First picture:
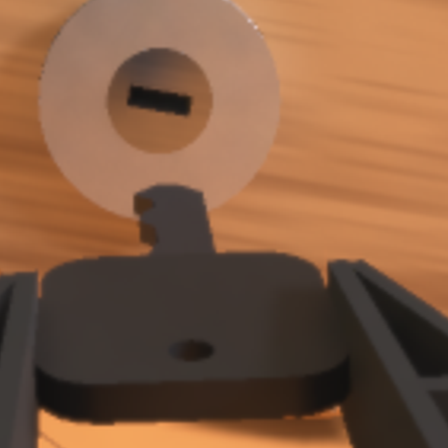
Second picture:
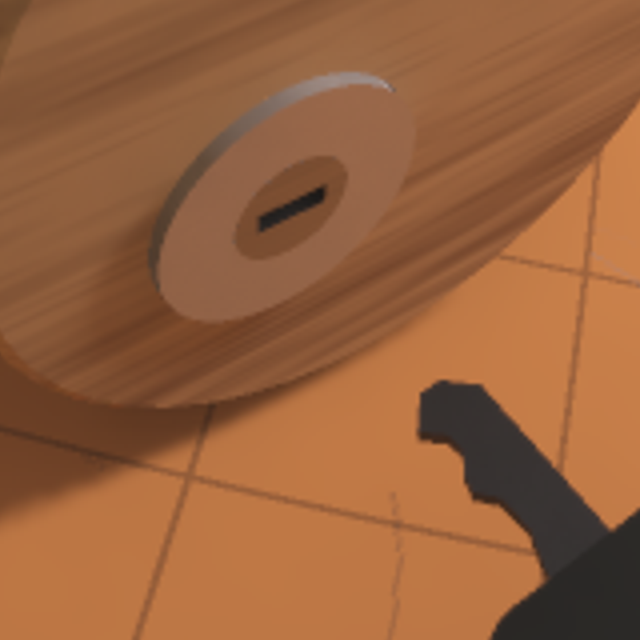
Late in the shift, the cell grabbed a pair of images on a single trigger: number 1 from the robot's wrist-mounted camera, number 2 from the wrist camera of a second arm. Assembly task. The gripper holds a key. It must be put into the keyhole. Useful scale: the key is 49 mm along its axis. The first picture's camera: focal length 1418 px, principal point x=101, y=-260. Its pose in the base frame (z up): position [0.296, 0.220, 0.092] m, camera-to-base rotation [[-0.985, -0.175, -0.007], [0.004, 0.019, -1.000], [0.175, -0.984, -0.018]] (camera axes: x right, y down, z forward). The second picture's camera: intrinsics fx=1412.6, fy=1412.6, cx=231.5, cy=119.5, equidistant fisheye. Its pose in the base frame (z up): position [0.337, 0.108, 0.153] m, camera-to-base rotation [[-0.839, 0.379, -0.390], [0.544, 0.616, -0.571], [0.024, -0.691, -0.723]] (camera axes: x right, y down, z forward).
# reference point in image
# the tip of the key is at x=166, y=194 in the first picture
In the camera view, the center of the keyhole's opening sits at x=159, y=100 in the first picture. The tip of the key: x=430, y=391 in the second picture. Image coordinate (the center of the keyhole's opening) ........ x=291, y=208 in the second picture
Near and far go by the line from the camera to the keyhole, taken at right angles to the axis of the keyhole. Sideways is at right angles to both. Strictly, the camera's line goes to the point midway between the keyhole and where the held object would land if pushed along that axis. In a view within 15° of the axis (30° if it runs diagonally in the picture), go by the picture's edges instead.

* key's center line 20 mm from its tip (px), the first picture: x=176, y=261
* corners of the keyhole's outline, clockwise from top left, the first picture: x=130, y=84, x=193, y=96, x=189, y=116, x=126, y=105
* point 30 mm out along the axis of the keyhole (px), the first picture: x=171, y=175
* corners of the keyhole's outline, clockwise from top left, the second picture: x=258, y=216, x=326, y=183, x=324, y=200, x=257, y=234
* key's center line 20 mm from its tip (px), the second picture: x=561, y=543
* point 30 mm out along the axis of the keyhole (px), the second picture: x=475, y=418
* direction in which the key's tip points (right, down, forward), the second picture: [-0.54, -0.62, 0.57]
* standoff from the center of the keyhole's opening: 23.4 mm
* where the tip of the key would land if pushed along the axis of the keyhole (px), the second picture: x=293, y=233
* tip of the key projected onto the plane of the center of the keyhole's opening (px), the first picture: x=157, y=133
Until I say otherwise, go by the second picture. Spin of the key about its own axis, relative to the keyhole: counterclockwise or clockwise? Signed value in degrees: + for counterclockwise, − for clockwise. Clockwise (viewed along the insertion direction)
12
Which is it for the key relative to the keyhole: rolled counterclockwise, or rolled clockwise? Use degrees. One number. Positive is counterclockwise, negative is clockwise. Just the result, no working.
12
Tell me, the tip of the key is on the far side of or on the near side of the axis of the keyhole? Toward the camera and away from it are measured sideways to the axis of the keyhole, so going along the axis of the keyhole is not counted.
far side
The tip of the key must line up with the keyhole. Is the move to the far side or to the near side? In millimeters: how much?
near side, 4.1 mm
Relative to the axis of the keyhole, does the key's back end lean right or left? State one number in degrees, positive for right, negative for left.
0
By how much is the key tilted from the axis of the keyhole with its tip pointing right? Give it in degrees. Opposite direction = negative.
0
